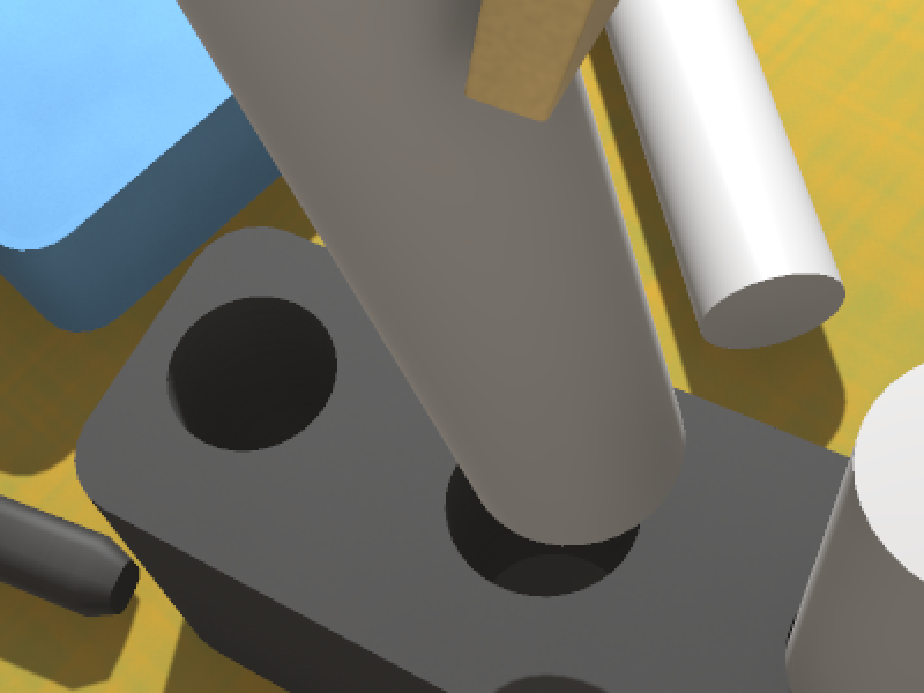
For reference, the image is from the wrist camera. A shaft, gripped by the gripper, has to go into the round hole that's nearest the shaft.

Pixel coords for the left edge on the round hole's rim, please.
(445, 510)
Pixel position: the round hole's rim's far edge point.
(535, 418)
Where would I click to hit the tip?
(572, 444)
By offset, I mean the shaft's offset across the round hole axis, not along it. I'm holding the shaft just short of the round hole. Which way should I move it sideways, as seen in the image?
Left.
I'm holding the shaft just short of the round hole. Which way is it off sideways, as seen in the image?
Right.
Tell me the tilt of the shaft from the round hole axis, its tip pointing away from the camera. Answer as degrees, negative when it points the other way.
-1
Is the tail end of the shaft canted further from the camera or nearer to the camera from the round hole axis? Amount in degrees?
Further, 1 degree
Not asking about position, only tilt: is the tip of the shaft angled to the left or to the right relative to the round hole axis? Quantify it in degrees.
Right, 9 degrees
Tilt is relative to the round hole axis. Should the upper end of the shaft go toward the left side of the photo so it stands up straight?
No
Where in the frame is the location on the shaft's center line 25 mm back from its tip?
(529, 345)
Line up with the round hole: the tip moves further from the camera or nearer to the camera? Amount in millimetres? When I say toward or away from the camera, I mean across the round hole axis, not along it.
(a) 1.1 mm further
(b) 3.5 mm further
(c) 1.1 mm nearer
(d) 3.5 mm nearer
b
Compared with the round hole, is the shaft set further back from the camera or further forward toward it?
Further forward
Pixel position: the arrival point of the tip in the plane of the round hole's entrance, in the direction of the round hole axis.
(577, 526)
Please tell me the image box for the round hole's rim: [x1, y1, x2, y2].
[445, 418, 641, 596]
